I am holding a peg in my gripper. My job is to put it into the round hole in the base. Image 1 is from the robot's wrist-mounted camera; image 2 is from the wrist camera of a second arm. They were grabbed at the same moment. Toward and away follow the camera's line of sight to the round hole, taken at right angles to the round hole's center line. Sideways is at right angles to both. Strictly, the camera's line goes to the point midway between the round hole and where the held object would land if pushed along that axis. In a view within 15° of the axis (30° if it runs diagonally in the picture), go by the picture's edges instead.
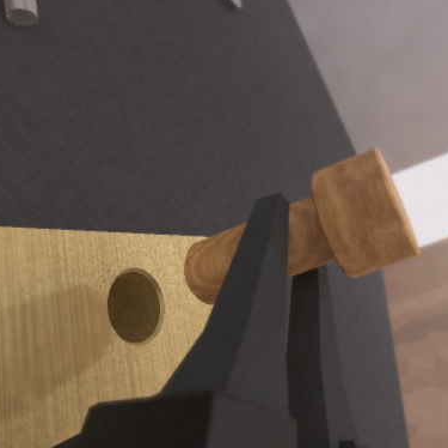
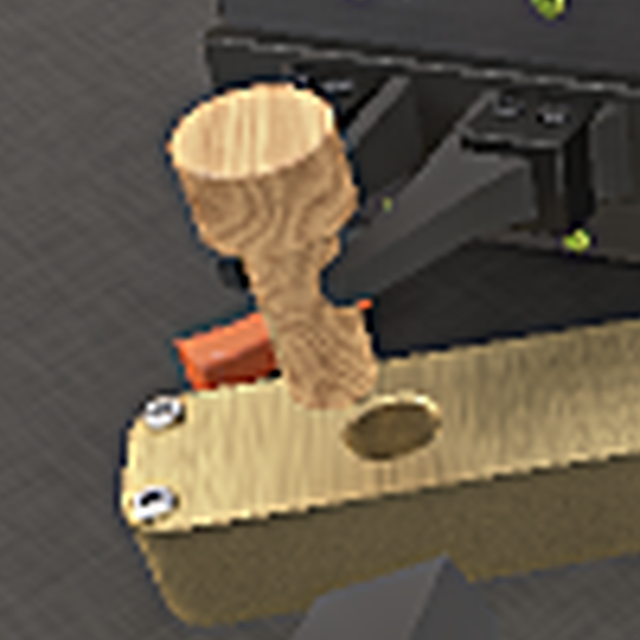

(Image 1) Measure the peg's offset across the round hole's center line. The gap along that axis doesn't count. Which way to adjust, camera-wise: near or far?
Near.

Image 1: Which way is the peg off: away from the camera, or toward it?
away

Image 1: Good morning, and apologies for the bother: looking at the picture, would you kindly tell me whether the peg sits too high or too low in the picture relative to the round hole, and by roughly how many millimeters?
Too high, by 1 mm
